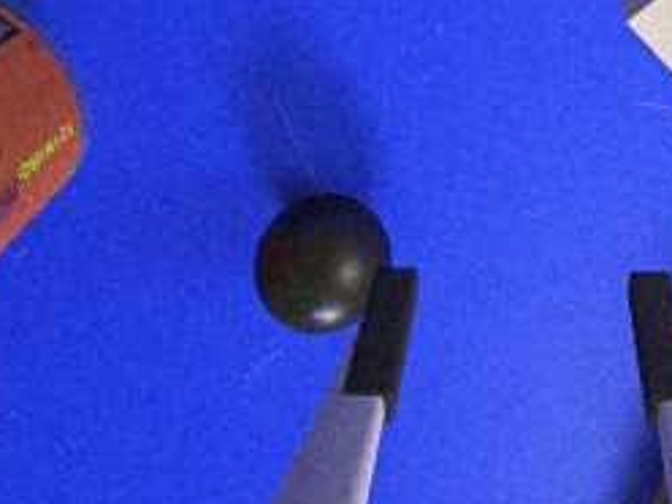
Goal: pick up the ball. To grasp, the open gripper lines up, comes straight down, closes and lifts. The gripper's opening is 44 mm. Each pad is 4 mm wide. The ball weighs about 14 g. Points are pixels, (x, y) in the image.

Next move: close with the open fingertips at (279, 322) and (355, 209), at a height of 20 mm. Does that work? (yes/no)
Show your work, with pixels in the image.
Way in: clear.
The fingers overlap it by 16 mm from their tips.
Width at the pads: 34 mm
Once gripped, the pads press on it about 10° from head-on.
Weight: about 14 g
Center of mass: (324, 261), 2 mm horizontally from the middle of where it's gripped
The pads can hold that.
Answer: yes
